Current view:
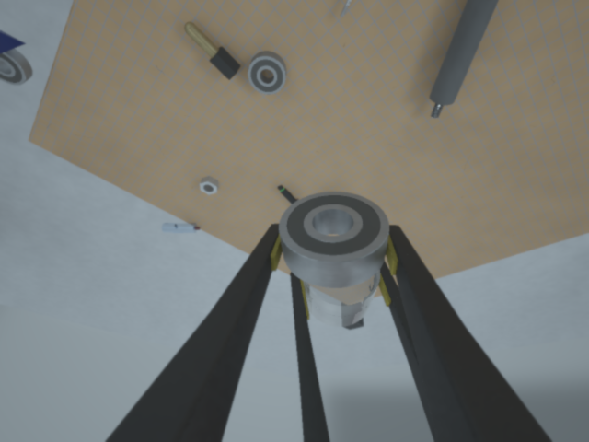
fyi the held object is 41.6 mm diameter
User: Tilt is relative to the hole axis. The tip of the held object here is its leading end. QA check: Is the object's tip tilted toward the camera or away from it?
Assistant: The tip is tilted 11° toward the camera.

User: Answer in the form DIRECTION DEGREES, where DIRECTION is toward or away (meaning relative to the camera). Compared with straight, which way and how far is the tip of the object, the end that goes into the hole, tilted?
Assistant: toward 11

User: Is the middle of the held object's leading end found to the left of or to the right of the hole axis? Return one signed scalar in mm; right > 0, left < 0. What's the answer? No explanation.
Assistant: -5

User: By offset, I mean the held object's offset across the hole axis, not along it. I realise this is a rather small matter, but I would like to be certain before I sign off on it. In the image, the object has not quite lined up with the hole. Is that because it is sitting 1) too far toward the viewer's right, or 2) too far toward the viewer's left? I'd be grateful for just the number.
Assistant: 2

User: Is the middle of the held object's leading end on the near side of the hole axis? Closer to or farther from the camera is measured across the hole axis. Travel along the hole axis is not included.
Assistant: yes

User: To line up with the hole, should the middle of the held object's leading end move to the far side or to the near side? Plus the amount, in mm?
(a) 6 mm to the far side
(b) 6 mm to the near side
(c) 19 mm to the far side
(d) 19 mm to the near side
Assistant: c

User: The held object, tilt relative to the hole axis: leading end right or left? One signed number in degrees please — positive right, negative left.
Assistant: 5

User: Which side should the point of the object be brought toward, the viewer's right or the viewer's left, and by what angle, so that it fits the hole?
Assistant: The viewer's left, 5°

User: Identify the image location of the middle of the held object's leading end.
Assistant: [332, 247]

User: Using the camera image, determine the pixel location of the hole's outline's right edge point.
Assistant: [377, 275]

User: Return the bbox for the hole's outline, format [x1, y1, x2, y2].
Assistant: [304, 239, 377, 303]

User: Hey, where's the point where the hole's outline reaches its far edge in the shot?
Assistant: [344, 239]

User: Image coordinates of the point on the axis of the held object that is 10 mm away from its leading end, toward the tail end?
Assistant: [332, 228]

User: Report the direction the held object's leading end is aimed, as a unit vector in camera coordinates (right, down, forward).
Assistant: [0.09, 0.77, 0.63]

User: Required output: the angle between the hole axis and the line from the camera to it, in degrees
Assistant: 30°

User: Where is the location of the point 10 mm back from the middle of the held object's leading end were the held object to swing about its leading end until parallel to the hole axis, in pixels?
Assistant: [334, 232]

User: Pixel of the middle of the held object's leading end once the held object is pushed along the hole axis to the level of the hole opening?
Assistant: [327, 296]

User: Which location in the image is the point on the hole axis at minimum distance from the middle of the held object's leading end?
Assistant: [350, 214]
